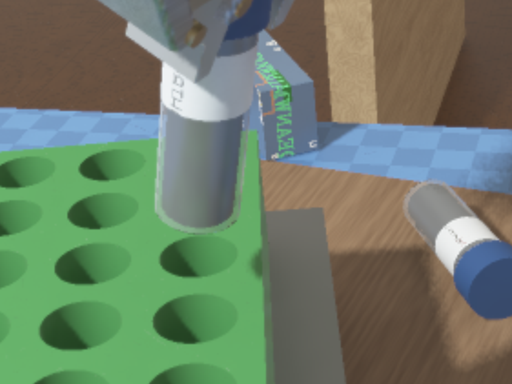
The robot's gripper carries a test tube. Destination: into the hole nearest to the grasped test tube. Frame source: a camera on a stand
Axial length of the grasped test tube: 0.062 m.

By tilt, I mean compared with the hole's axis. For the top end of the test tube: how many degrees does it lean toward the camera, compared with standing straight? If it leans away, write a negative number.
+7.0°
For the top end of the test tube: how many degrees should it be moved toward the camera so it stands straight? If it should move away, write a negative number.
-7.0°
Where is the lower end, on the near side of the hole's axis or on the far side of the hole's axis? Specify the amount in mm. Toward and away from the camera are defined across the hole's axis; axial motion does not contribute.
Far side, 4.5 mm
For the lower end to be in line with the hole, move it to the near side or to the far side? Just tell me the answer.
Near side
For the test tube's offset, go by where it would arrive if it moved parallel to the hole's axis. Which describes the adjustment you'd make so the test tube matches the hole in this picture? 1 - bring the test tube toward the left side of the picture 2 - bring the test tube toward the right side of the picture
1
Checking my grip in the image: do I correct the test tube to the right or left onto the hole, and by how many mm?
Left, 3.6 mm
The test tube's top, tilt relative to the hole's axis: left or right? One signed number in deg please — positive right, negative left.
9.6
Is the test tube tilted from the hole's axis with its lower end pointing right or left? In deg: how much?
Left, 9.6°
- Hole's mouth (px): (195, 318)
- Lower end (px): (196, 211)
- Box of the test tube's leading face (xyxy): [158, 189, 234, 234]
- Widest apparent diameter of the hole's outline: 86 px
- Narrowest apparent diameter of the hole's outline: 49 px
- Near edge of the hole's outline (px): (198, 343)
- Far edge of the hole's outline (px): (192, 294)
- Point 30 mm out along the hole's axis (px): (180, 207)
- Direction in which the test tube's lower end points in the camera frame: [-0.02, 0.84, 0.54]
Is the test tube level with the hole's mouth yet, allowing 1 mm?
No
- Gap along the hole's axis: 26.0 mm
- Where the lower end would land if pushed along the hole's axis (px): (208, 305)
